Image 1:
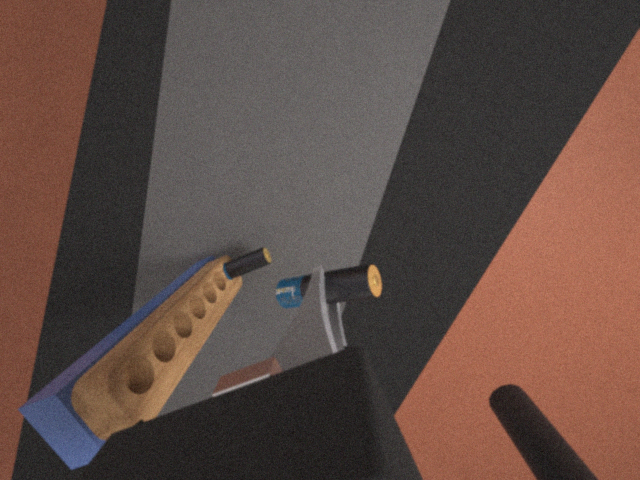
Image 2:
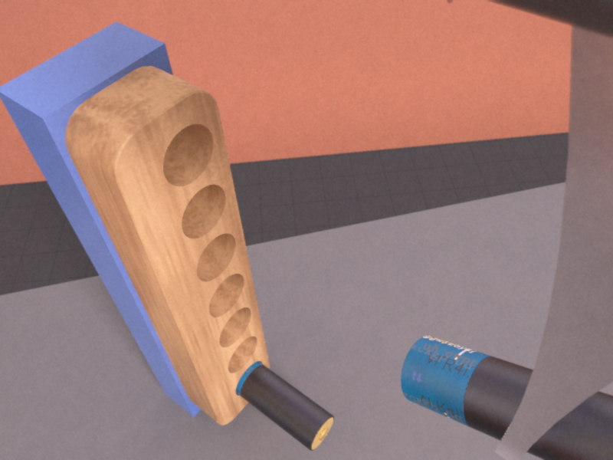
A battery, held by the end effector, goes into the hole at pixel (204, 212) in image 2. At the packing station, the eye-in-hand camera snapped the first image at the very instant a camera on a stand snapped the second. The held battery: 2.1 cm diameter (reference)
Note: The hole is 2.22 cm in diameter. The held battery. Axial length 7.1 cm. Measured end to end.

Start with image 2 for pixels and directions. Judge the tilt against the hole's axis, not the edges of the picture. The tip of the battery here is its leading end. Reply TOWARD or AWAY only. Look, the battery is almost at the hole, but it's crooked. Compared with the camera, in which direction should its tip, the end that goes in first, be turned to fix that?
TOWARD
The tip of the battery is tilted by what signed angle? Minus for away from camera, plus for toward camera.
-23.3°
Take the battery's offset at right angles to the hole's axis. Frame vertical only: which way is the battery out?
Toward the bottom
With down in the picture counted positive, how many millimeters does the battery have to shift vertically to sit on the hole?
-6.2 mm
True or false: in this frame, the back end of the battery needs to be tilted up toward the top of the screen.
False
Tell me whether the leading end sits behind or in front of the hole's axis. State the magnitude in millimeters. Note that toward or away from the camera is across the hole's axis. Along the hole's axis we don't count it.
10.0 mm behind
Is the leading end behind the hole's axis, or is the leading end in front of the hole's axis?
Behind
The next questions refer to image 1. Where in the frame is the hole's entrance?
[164, 346]
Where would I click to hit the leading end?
[285, 293]
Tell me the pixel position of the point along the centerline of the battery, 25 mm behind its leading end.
[313, 289]
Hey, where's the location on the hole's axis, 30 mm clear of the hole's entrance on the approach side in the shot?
[201, 331]
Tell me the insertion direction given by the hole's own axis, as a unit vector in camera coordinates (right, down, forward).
[-0.92, 0.38, 0.10]
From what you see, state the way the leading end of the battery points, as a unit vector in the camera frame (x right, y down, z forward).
[-0.84, 0.21, 0.50]
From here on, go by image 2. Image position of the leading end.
[420, 368]
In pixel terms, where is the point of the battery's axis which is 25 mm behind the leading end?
[494, 396]
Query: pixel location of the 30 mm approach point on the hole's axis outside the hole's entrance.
[266, 249]
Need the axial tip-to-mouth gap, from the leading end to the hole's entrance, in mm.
93.1
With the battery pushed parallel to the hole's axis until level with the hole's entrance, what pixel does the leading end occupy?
[208, 233]
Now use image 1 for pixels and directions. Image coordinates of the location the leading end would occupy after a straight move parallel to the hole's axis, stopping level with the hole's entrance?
[173, 337]
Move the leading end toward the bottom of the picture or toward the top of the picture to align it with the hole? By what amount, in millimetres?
3.6 mm down
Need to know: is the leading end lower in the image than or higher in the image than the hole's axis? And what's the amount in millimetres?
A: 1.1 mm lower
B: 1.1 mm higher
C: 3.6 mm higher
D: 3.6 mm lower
C
